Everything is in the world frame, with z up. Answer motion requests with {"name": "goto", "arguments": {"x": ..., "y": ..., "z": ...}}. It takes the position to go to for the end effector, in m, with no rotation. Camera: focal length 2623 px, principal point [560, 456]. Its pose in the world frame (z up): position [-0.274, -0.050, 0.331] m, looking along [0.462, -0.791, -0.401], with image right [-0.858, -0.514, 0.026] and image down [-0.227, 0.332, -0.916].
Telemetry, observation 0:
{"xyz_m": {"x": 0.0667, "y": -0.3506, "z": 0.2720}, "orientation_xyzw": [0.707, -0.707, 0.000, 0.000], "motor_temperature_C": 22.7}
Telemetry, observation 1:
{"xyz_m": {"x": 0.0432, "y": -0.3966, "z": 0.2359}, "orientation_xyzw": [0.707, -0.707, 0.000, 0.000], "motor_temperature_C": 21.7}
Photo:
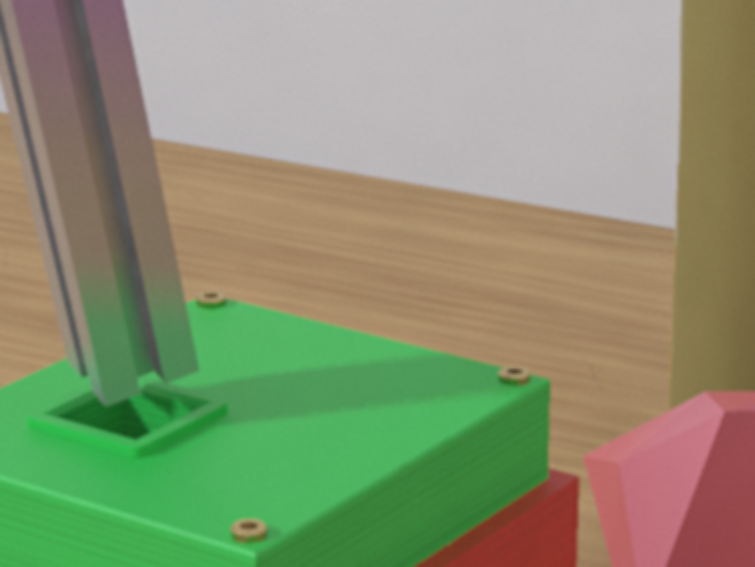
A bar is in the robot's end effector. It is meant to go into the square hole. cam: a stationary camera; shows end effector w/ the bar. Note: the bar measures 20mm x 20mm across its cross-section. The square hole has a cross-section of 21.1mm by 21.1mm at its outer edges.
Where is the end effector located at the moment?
{"x": 0.0432, "y": -0.3966, "z": 0.2359}
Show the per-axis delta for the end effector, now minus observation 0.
{"x": -0.0235, "y": -0.0460, "z": -0.0361}
